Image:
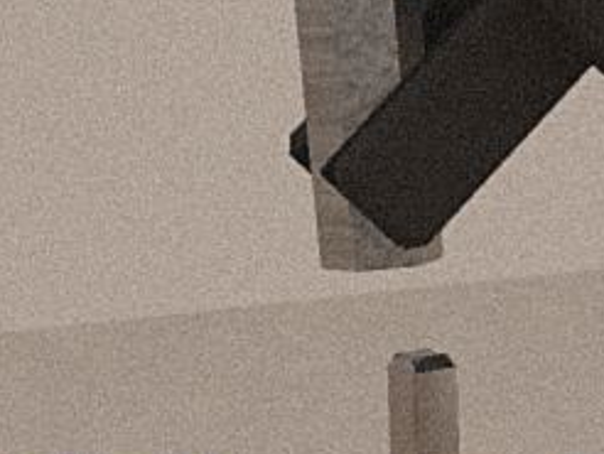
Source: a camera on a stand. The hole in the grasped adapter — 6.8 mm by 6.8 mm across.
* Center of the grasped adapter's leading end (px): (382, 263)
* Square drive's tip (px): (421, 353)
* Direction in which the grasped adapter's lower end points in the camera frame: [0.07, 0.97, 0.22]
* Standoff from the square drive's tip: 10.5 mm
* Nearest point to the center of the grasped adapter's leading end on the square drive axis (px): (419, 267)
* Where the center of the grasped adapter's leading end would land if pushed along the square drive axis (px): (385, 349)

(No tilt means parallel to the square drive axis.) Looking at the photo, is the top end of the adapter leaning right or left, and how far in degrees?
Left, 4°

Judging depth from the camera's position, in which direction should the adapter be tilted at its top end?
Toward the camera's position

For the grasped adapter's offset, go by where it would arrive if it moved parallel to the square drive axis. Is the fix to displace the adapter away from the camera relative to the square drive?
No

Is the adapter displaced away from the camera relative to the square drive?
Yes

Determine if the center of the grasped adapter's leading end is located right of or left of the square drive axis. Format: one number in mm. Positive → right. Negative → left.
-4.3

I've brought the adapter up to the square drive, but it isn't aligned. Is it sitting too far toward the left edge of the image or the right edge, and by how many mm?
The left edge, 4.3 mm
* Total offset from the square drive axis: 5.0 mm
